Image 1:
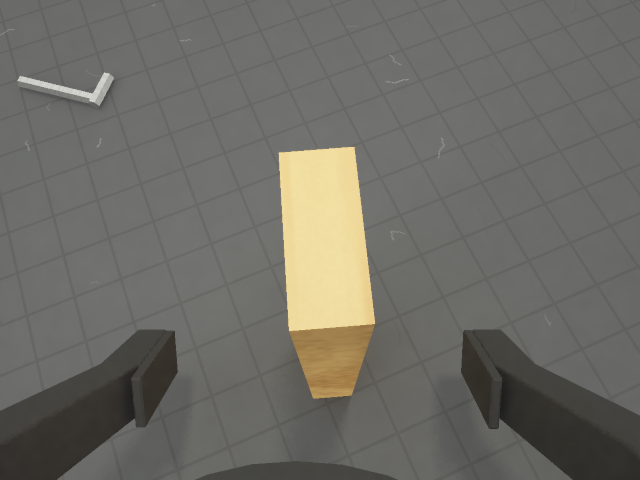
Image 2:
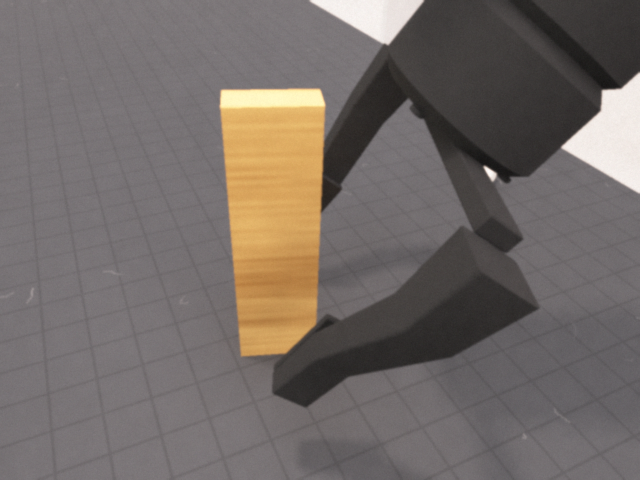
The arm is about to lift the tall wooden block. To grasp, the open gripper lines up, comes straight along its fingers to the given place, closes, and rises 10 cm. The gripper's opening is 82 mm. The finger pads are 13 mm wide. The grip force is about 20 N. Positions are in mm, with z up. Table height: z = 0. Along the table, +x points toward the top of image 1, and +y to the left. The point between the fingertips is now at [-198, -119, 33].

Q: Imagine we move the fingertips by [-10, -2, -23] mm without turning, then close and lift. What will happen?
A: It's held firmly, and lifts cleanly.

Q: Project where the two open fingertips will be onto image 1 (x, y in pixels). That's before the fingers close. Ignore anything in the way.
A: [200, 394] and [455, 394]

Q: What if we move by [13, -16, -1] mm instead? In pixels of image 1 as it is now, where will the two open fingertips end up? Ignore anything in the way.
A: [236, 307] and [512, 307]
